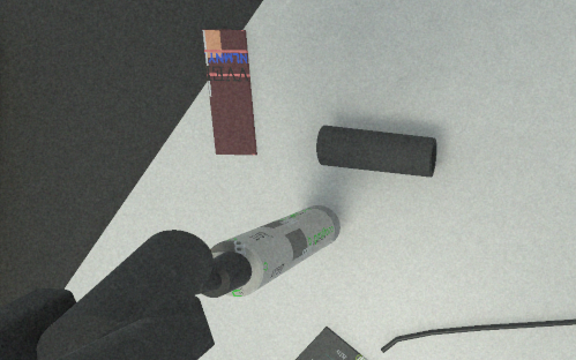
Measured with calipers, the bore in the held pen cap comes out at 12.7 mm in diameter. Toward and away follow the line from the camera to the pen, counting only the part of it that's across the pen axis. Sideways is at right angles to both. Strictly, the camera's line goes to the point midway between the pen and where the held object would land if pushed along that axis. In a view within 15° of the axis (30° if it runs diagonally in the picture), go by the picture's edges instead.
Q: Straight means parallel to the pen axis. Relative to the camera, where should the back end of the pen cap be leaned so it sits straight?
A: Away from the camera
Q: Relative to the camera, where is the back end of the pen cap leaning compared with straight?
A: Toward the camera
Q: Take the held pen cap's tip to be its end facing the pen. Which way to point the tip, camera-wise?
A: Toward the camera.
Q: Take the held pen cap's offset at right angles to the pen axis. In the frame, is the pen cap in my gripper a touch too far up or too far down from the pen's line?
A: up
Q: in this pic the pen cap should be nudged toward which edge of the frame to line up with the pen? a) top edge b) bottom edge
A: b
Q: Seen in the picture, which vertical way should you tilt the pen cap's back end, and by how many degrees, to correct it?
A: Up, 14°
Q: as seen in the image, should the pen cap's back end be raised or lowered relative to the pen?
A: it should be raised.
